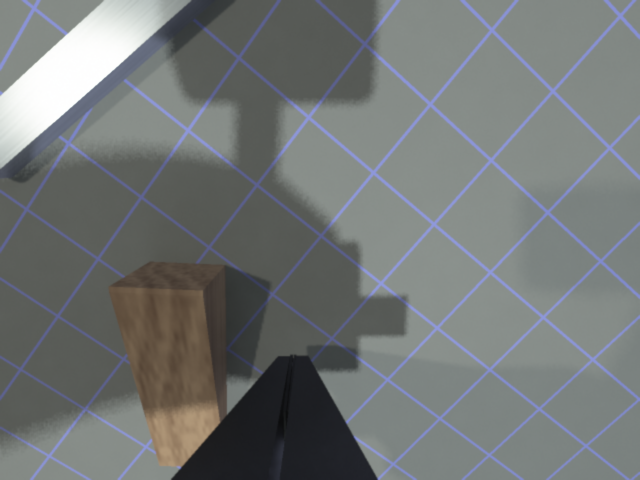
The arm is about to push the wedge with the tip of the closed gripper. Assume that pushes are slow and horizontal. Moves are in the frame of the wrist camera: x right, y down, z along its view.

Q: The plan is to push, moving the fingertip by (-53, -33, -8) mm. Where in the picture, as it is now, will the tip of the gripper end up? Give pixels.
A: (155, 287)

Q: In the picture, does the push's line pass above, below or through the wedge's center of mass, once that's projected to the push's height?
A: Above it

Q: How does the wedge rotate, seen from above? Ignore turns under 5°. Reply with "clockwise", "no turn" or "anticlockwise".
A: anticlockwise

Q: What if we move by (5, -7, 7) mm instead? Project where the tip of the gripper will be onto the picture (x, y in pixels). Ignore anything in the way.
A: (305, 344)

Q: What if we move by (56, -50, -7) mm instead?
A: (437, 243)
